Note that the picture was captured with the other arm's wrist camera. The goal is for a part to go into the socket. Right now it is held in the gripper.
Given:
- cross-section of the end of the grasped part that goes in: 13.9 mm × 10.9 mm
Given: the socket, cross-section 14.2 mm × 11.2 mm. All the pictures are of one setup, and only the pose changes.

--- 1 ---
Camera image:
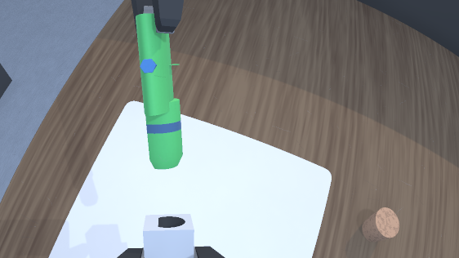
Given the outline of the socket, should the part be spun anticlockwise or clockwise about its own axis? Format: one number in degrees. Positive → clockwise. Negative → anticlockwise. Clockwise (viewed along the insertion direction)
-10.2
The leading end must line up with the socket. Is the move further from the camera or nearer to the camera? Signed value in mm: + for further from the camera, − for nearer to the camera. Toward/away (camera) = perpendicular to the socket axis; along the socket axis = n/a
+9
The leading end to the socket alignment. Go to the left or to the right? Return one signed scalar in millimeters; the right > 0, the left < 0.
+1

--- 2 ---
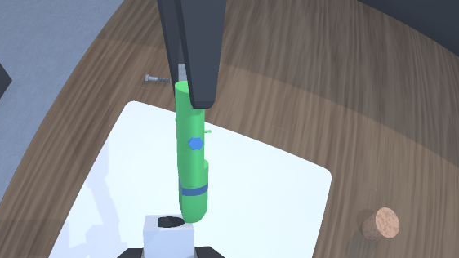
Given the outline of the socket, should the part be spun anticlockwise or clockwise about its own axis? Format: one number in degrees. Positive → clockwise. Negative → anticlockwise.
+4.5
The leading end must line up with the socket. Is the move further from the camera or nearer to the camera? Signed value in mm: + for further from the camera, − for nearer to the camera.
0
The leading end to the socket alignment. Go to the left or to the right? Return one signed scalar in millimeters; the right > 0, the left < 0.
-9

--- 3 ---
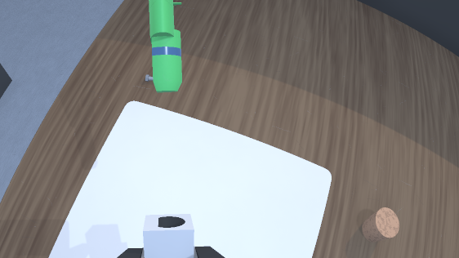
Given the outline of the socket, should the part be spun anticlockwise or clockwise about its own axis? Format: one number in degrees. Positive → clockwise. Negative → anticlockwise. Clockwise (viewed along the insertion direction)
0.0
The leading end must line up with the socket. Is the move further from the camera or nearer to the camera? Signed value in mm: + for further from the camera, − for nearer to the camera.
0
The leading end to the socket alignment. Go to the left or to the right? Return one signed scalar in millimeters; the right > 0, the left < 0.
0

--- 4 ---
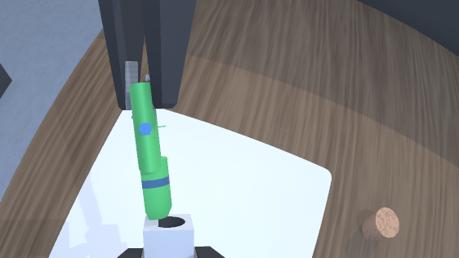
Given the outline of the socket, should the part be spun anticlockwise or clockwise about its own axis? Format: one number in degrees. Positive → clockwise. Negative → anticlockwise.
+2.5
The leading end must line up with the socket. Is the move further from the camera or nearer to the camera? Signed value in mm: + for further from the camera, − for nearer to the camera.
0
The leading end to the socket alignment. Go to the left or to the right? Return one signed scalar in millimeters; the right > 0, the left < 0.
+5

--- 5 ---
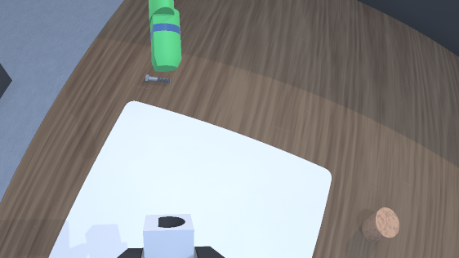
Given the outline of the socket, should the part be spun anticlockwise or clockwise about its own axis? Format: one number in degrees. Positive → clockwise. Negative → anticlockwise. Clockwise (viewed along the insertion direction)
+7.6
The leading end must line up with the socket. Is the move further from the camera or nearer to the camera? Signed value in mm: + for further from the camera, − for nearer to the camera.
0
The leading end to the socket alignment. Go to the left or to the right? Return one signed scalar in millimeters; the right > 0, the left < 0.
0

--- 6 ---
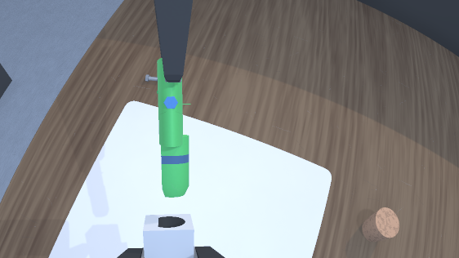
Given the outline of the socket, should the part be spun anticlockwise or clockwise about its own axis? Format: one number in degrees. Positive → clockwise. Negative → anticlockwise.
-0.1
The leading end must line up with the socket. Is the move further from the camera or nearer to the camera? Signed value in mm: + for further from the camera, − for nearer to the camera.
0
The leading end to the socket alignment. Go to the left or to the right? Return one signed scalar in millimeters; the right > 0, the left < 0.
-2

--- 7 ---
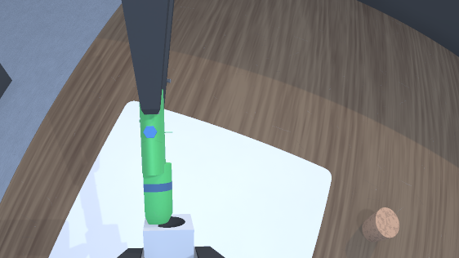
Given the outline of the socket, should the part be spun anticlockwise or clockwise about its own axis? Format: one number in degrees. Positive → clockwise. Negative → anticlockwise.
-1.9
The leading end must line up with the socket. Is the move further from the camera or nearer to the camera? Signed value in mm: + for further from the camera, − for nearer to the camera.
+1
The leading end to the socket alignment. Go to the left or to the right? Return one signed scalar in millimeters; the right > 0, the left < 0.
+5

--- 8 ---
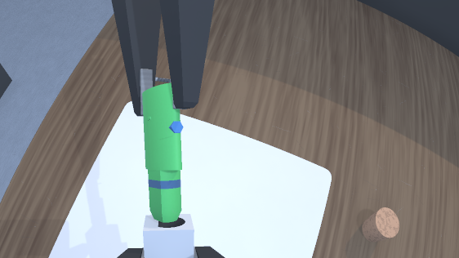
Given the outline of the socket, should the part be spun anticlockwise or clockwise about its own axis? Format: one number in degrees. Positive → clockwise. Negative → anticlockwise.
+27.2
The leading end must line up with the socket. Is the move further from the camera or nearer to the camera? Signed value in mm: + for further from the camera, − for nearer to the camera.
+2
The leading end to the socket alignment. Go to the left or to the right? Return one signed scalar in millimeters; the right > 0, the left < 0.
+1
